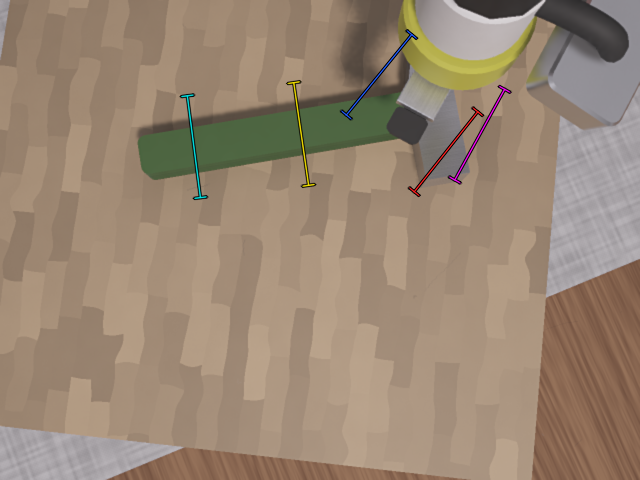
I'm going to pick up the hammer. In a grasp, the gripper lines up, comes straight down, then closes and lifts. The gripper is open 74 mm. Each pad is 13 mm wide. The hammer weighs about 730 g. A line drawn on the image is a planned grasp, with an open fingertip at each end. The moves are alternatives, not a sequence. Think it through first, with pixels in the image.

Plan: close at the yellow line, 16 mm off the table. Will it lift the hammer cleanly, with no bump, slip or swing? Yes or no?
Open fingertips: (293, 82) and (308, 185)
Way in: clear.
The fingers overlap it by 7 mm from their tips.
Width at the pads: 27 mm
Once gripped, the pads press on it head-on.
Weight: about 730 g
Center of mass: (416, 117), 83 mm horizontally from the middle of where it's gripped
That's more twist than the pads can resist.
Answer: No

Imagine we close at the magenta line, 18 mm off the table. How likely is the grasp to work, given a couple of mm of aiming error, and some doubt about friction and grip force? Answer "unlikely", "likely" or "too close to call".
Open fingertips: (454, 179) and (504, 89)
Way in: a finger hits the hammer at (449, 172).
Answer: unlikely
